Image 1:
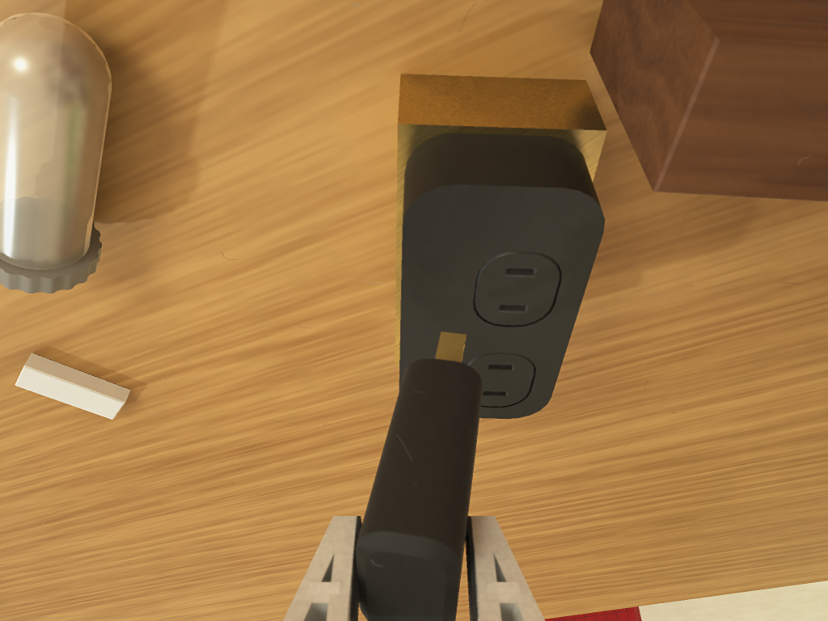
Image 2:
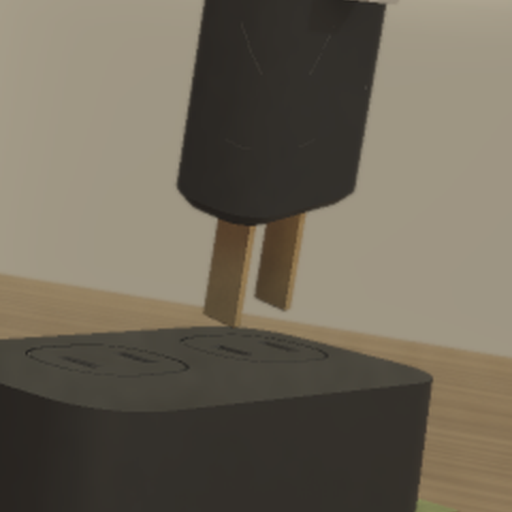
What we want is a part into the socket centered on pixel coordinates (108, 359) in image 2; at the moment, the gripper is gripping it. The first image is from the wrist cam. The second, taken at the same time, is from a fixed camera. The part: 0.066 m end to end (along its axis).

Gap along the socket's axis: 9.9 mm
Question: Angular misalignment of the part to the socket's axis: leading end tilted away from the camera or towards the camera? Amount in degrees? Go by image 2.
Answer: 13 degrees away
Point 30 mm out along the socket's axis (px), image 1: (531, 386)
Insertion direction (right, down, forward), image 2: [-0.13, 0.99, -0.02]
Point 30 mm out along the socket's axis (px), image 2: (132, 168)
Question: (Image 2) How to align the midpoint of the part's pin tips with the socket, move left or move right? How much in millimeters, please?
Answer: 20.6 mm left
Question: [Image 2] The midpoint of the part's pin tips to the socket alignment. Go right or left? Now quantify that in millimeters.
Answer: 20.6 mm left
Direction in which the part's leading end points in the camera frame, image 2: [-0.15, 0.97, 0.22]
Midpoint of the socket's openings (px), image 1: (516, 291)
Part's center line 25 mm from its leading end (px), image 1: (438, 424)
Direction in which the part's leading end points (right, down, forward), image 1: [0.17, -0.57, 0.80]
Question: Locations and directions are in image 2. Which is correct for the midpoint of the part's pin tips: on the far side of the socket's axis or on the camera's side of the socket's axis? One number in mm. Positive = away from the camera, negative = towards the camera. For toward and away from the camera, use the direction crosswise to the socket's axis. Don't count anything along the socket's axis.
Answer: 0.3
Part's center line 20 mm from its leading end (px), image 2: (266, 192)
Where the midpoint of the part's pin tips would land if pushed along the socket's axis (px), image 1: (451, 325)
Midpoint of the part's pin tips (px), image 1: (452, 353)
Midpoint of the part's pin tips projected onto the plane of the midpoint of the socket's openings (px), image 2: (238, 376)
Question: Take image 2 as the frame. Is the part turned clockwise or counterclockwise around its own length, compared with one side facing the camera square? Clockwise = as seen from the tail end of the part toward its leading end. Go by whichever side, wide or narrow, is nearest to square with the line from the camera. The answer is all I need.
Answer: Clockwise
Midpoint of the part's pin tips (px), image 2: (246, 313)
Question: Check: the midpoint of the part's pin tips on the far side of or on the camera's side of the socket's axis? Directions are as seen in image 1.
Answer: Far side
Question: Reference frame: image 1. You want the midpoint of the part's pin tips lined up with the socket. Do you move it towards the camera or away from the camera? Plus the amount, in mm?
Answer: 10.4 mm towards
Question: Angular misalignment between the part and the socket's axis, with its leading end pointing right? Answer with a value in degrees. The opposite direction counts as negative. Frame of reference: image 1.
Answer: 8
